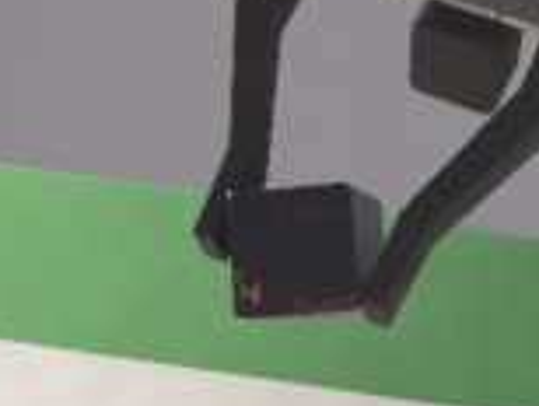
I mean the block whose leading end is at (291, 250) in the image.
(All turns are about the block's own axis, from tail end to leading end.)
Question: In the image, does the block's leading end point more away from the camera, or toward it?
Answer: toward
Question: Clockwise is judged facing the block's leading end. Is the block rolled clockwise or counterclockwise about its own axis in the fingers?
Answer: counterclockwise
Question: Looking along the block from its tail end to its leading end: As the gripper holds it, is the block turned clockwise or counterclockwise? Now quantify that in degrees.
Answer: clockwise, 26°
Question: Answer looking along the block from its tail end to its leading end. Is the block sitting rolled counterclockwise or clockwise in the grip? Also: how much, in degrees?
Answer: clockwise, 26°
